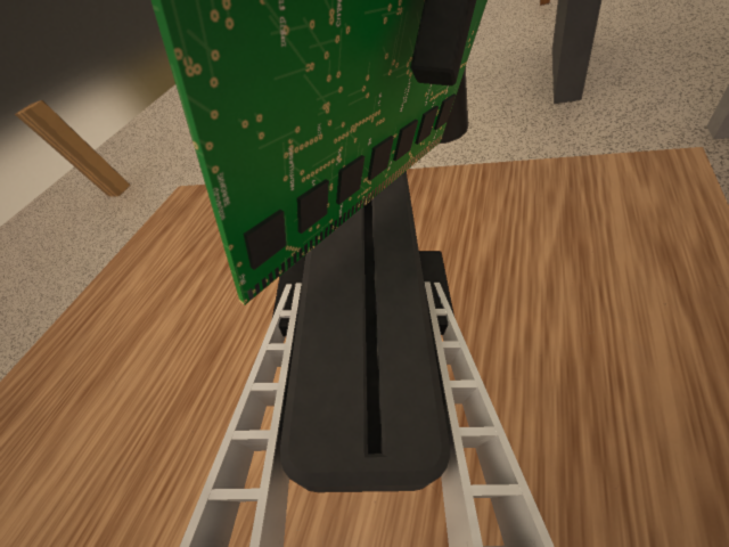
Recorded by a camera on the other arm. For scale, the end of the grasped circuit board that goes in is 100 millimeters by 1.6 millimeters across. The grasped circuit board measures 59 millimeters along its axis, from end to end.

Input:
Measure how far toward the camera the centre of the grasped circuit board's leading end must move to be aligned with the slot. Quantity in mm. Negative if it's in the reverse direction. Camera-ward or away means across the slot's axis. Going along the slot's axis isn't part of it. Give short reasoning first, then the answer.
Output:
Leading end at (368, 199), slot at (369, 260)
Gap along the axis ≈ 8.9 mm
Pushed straight in, it lands at (368, 221)
Its miss has a component of 39.6 px away from the camera
Scale that way ≈ 2.29 px/mm
Offset = 39.6 / 2.29 = 17.3 mm
=> +17.3
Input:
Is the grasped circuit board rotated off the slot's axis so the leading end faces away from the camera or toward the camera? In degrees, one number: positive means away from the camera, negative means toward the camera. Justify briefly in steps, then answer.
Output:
Leading end at (368, 199)
30 mm back along its center line: (386, 98)
If it were straight, that would be at (369, 98)
The difference has a component of 1.0 px away from the camera
At about 1.9 px/mm, that's 1.0 / 1.9 = 0.5 mm
Its rear end leans asin(0.5 / 30) = 1° that way, so its leading end points toward the camera
=> -1
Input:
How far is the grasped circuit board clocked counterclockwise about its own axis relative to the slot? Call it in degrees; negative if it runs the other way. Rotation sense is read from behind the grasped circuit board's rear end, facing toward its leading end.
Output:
-35
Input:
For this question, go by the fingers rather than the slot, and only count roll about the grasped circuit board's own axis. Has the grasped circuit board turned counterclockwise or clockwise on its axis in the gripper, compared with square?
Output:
clockwise
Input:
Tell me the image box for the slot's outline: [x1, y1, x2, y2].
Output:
[362, 165, 382, 445]
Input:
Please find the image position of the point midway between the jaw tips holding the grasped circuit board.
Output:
(395, 74)
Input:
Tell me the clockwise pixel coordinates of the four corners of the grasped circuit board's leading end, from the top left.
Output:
(249, 294), (433, 143), (437, 145), (254, 298)
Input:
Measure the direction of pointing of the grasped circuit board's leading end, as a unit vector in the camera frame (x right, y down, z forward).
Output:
[-0.13, 0.63, 0.77]
